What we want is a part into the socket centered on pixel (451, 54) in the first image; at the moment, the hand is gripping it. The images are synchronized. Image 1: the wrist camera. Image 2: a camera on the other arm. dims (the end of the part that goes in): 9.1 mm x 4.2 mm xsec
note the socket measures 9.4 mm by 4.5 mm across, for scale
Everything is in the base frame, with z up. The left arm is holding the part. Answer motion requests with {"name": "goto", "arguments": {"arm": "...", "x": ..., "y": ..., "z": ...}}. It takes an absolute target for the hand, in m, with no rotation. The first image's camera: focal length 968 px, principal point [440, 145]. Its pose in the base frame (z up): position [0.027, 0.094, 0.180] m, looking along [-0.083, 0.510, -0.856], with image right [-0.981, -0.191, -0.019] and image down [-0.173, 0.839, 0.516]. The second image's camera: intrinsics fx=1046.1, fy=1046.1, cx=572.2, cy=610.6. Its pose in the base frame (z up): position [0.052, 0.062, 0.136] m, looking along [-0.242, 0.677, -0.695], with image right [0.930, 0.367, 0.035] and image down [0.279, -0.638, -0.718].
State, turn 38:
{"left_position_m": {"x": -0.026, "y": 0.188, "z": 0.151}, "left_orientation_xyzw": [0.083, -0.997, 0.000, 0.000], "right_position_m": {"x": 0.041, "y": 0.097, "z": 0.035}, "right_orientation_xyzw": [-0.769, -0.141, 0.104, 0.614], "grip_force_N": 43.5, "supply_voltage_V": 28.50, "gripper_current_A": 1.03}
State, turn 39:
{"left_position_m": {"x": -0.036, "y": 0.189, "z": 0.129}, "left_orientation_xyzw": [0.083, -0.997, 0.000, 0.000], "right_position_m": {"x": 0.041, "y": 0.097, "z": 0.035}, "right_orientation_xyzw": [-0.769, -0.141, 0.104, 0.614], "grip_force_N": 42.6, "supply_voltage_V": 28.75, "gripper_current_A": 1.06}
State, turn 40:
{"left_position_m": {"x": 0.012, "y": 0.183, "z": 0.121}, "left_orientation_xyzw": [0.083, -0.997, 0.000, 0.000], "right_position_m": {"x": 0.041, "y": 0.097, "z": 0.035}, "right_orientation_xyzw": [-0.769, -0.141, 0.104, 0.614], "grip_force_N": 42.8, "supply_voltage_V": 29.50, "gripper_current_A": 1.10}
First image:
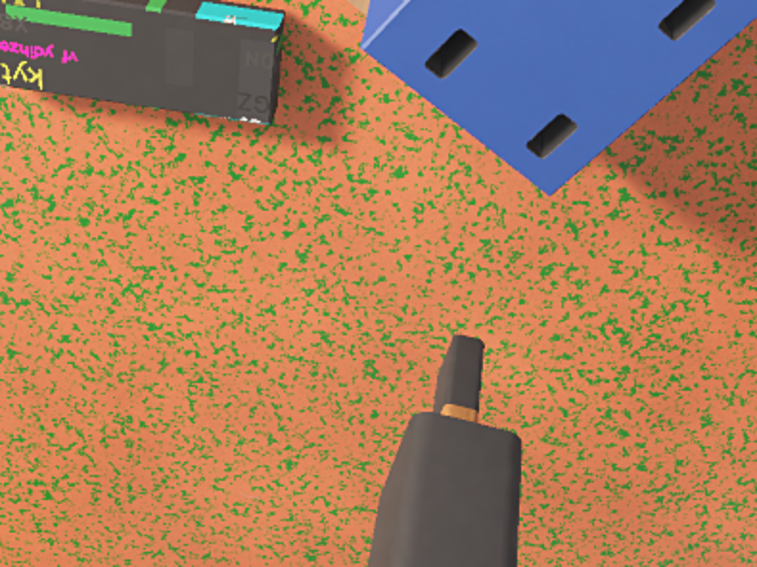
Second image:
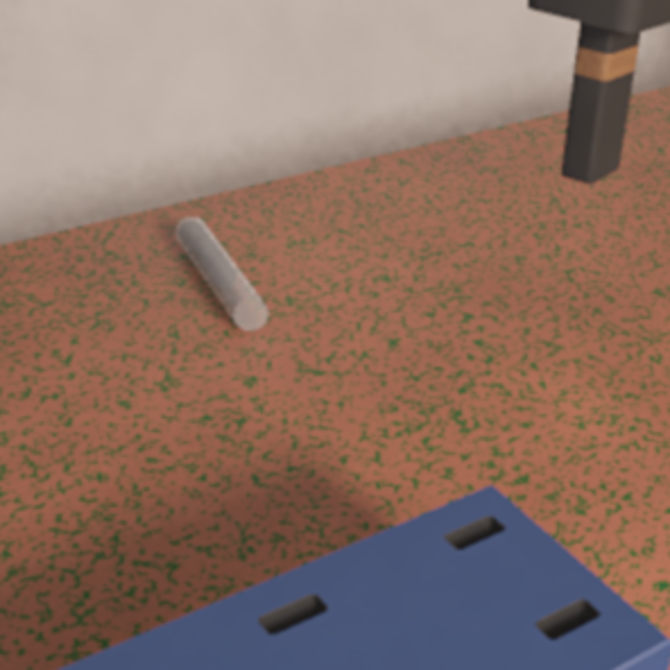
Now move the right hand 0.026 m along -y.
{"name": "goto", "arguments": {"arm": "right", "x": 0.041, "y": 0.071, "z": 0.035}}
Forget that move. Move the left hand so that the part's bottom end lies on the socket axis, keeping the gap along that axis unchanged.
{"name": "goto", "arguments": {"arm": "left", "x": 0.017, "y": 0.170, "z": 0.121}}
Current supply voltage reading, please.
29.50 V
